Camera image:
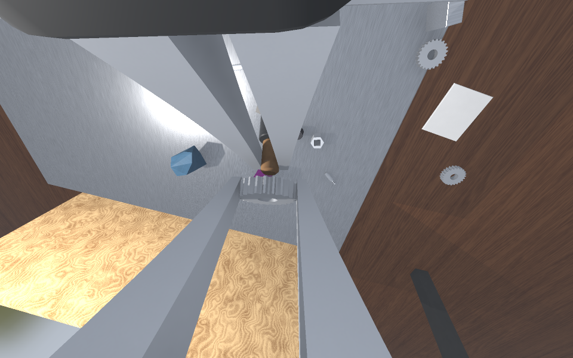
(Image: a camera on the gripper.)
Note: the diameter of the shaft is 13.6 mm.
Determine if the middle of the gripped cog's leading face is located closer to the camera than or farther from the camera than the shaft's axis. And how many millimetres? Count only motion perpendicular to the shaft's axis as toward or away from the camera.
Can't tell exactly from this view: probably between 7 mm closer and 4 mm farther. I'd look again from closer, or from another side.
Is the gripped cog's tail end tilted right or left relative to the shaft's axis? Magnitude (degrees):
0°
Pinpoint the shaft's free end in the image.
x=269, y=173
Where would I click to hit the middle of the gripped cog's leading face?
x=268, y=184
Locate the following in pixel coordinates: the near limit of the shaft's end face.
x=269, y=171
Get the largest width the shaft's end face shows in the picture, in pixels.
13 px
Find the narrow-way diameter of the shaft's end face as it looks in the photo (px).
4 px
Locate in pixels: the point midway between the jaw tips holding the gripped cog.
x=269, y=184
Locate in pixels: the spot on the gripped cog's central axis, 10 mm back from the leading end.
x=267, y=197
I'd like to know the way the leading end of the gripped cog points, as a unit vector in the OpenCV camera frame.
[0.04, -0.95, 0.30]
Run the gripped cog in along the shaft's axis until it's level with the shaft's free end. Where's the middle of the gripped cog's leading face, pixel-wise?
x=269, y=173
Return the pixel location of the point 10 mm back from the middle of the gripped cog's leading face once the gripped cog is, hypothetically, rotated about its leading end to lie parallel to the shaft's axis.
x=267, y=197
